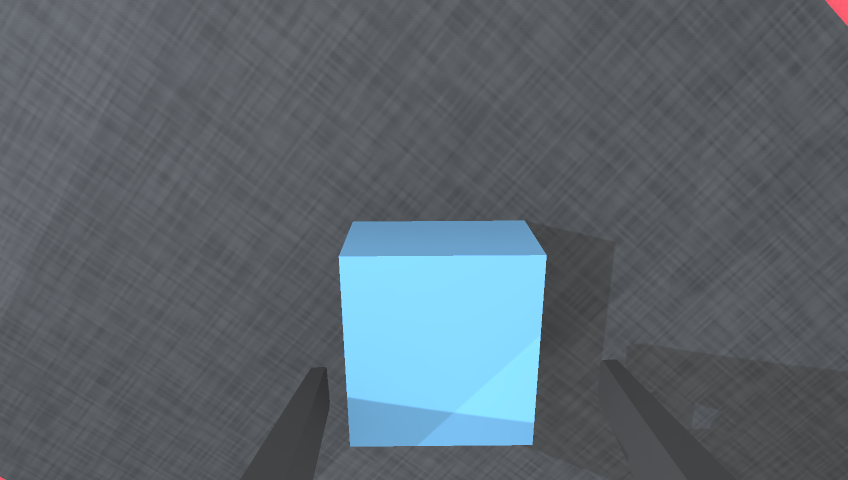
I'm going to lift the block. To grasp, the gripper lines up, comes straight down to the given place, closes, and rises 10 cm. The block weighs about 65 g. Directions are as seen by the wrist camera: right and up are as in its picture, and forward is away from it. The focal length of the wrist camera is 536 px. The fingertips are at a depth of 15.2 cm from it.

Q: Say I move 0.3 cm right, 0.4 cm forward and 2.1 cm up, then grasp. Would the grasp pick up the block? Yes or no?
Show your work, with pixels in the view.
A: Open fingertips: (339, 309) and (603, 302)
Their height above the table: 0.3 cm
Way in: clear.
The fingers overlap it by 2.5 cm from their tips.
Width at the pads: 4.8 cm
Once gripped, the pads press on it head-on.
Weight: about 65 g
Center of mass: (440, 330), 0.2 cm horizontally from the middle of where it's gripped
The pads can hold that.
Answer: Yes
